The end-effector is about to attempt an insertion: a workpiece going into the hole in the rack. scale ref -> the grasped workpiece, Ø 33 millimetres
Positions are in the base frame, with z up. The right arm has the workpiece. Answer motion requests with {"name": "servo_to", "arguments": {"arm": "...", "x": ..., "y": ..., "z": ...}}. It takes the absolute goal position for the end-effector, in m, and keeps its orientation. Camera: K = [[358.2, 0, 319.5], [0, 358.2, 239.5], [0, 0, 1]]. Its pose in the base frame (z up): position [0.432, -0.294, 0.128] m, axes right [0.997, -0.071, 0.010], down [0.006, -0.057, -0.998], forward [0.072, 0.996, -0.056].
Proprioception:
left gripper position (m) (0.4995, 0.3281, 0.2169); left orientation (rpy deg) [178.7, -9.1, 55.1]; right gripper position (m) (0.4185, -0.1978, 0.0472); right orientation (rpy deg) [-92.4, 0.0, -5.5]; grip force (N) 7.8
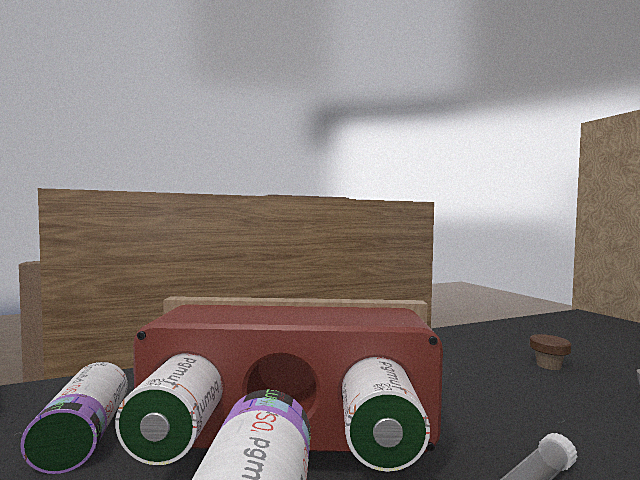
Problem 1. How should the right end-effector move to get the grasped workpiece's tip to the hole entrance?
{"name": "servo_to", "arguments": {"arm": "right", "x": 0.4223, "y": -0.1637, "z": 0.0463}}

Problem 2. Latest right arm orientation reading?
[-92.4, 0.0, -5.5]
